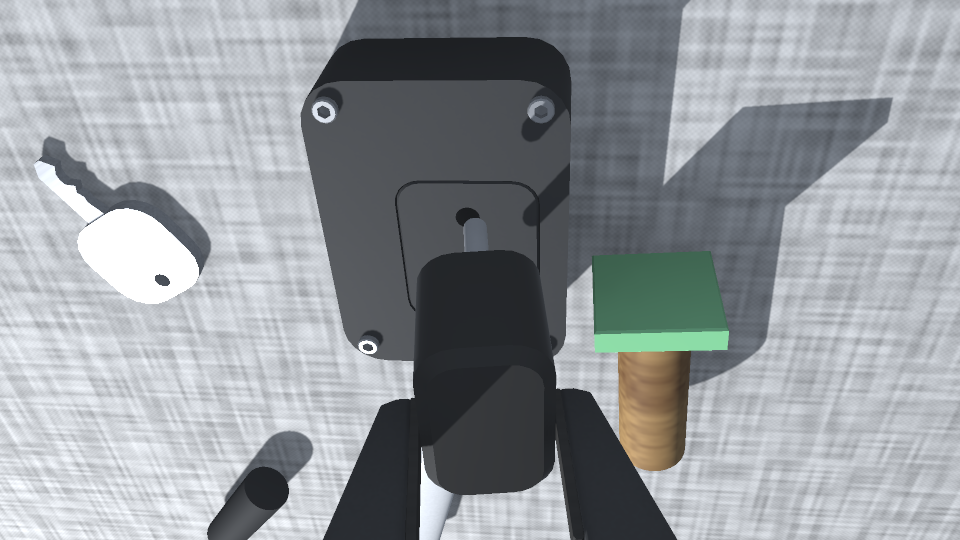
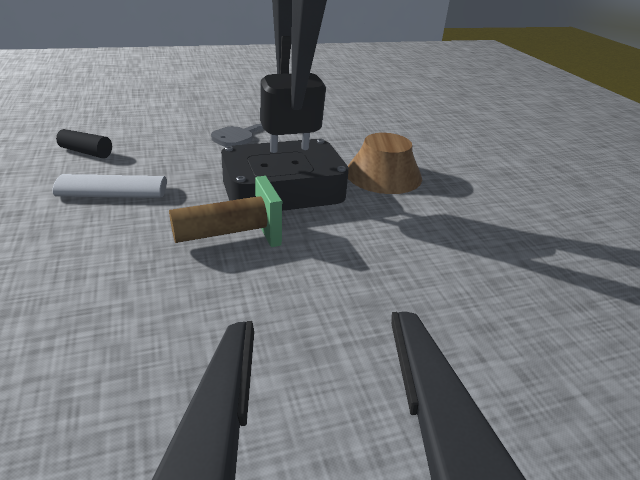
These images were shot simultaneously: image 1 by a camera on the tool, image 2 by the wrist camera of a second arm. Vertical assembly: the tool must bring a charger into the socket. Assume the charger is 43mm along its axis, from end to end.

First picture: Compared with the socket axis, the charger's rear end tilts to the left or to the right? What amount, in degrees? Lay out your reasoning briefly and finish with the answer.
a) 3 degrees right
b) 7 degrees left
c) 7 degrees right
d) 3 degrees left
Tip at (477, 265)
30 mm back along its center line: (484, 375)
If it were straight, that would be at (460, 375)
The difference has a component of 23.6 px to the right
At about 5.99 px/mm, that's 23.6 / 5.99 = 3.9 mm
Its rear end leans asin(3.9 / 30) = 7° that way, so its tip points to the left
So: c
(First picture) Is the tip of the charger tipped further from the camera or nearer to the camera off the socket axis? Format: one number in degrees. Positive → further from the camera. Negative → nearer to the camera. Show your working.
Tip at (477, 265)
30 mm back along its center line: (484, 375)
If it were straight, that would be at (460, 375)
The difference has a component of 2.9 px nearer to the camera
At about 4.19 px/mm, that's 2.9 / 4.19 = 0.7 mm
Its rear end leans asin(0.7 / 30) = 1° that way, so its tip points further from the camera
So: 1
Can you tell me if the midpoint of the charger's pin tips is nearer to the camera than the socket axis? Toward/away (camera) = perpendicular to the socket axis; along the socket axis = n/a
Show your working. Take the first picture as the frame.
The first picture: tip at (477, 265), socket at (470, 255)
The second picture: tip at (289, 150), socket at (280, 163)
Let g be the gap along the axis, d the offset away from the first picture's camera, and s the offset to the right in the first picture
s ≈ 1.8 mm
In the first picture it looks 1.8 mm out along the axis: 0.61 g + 0.79 d - 0.01 s = 1.8
In the second picture it looks 8.1 mm out along the axis: 0.89 g - 0.03 d - 0.45 s = 8.1
Solving: g = 9.8 mm, d = -5.3 mm
So: yes
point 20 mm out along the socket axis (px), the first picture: (459, 318)
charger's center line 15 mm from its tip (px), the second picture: (290, 127)
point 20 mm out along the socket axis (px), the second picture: (280, 132)
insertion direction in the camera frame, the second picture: [-0.06, 0.81, 0.58]
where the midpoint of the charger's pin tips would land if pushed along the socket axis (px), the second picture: (289, 165)
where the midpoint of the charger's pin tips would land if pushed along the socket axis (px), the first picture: (481, 236)
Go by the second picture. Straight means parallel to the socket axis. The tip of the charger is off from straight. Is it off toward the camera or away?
away
